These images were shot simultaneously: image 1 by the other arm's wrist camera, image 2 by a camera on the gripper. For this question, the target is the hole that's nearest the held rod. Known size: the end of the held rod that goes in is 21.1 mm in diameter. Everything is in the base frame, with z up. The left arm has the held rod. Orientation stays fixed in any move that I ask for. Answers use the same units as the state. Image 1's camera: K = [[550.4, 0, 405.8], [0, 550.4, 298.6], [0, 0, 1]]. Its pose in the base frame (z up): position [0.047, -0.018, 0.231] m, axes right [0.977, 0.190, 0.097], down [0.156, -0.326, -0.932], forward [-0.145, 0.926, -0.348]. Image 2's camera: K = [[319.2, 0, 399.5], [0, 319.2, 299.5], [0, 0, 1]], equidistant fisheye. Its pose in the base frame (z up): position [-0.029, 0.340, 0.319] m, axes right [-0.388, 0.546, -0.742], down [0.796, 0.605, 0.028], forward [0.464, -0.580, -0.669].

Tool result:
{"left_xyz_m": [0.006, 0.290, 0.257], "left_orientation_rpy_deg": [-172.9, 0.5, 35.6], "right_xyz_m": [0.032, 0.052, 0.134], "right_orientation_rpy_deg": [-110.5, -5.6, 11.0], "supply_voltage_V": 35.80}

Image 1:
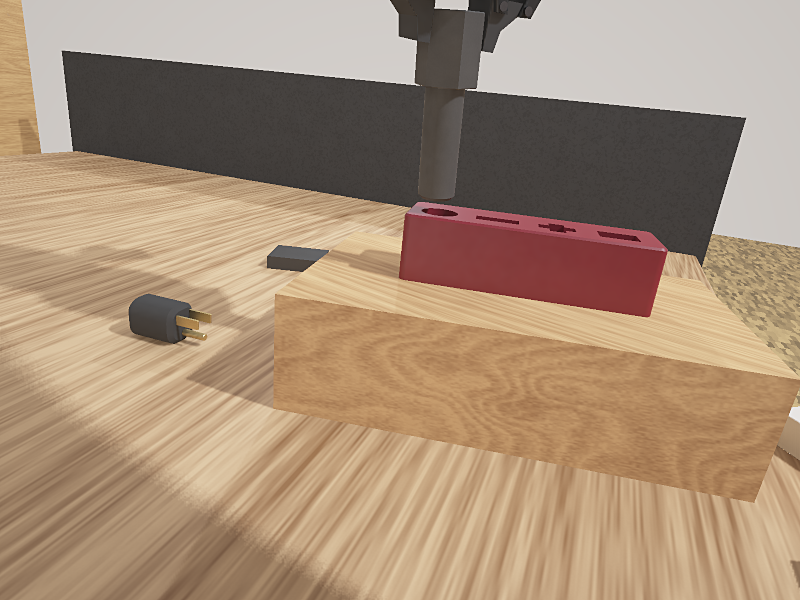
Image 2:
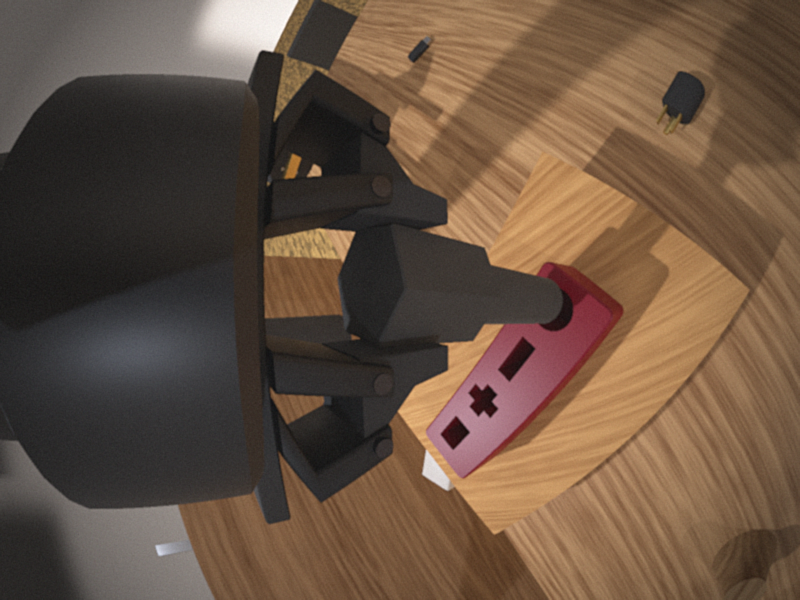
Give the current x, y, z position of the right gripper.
[0.032, 0.052, 0.134]
